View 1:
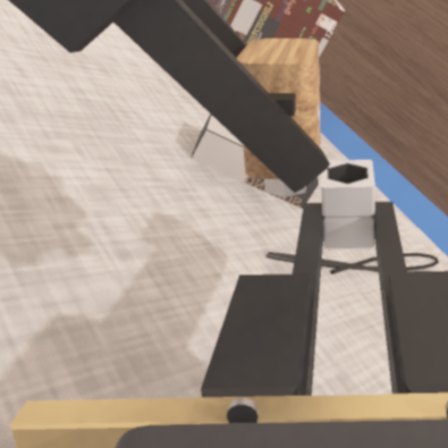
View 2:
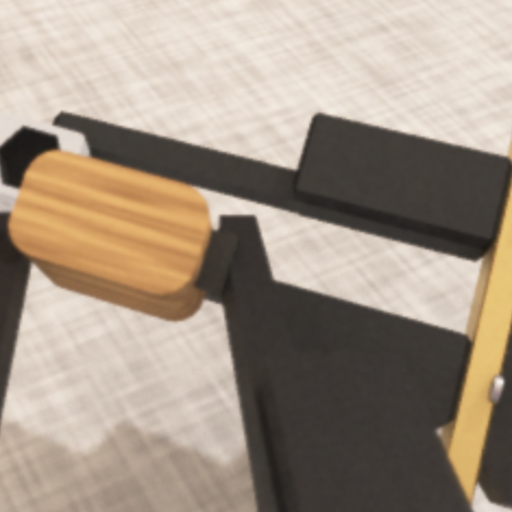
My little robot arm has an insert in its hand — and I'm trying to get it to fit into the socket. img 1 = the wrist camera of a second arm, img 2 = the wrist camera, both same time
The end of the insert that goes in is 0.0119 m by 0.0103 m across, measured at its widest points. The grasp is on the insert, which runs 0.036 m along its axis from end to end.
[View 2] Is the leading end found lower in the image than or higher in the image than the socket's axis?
Lower
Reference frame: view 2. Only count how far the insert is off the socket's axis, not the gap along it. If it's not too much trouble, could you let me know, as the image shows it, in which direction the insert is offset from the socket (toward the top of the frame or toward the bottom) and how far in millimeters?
Toward the bottom of the frame, 23.7 mm
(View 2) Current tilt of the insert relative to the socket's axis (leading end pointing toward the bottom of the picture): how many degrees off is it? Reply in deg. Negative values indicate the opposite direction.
2
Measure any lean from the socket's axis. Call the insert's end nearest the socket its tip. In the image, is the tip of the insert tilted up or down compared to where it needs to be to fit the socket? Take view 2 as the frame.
down
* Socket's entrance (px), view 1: [347, 173]
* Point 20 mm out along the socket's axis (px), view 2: [12, 130]
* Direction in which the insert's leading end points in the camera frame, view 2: [0.14, 0.32, 0.94]
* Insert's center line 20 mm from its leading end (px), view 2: [121, 243]
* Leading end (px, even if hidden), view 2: [134, 267]
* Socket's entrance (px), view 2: [29, 159]
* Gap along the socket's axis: 10.4 mm
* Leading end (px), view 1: [286, 187]
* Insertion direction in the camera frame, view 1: [0.02, 0.89, 0.46]
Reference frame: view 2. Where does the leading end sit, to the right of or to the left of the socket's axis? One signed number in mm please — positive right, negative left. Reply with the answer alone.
21.3
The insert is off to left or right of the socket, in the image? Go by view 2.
Right
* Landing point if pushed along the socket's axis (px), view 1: [289, 221]
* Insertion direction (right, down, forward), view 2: [0.09, 0.28, 0.96]
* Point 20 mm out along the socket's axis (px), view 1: [346, 113]
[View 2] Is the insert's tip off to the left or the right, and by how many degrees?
The right, 3°
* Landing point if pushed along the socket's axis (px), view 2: [138, 276]
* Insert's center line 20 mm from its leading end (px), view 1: [283, 114]
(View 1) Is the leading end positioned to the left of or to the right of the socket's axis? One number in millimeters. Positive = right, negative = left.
-17.5
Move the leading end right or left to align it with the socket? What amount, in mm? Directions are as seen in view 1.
17.5 mm right
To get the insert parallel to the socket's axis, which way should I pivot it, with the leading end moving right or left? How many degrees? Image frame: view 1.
1° right
